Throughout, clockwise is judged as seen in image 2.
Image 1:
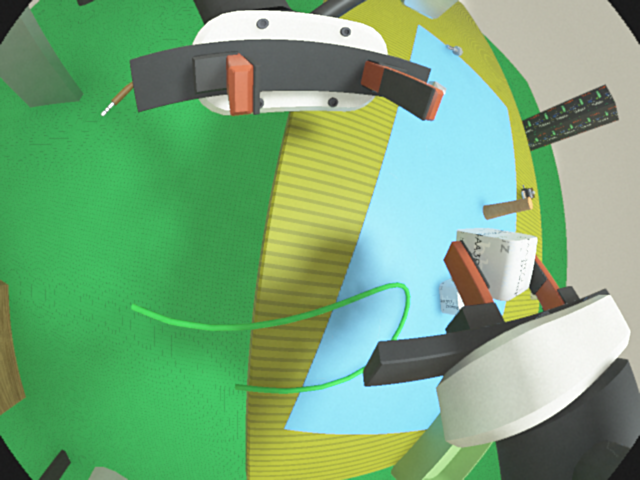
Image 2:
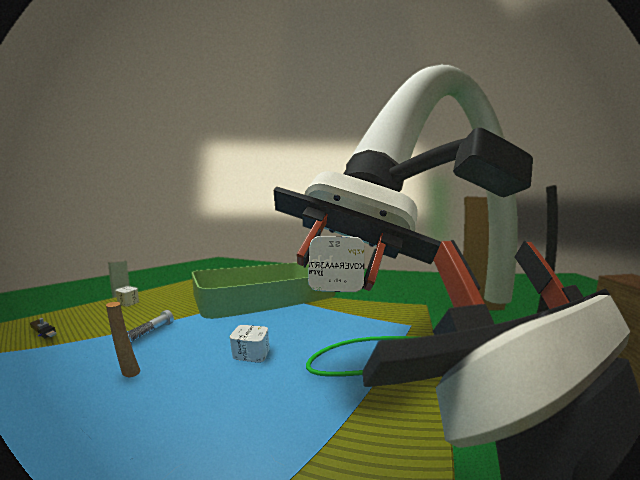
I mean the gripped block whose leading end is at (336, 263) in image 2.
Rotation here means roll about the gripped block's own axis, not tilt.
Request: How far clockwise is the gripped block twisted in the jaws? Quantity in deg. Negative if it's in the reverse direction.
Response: -19

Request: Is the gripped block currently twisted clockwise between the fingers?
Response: no
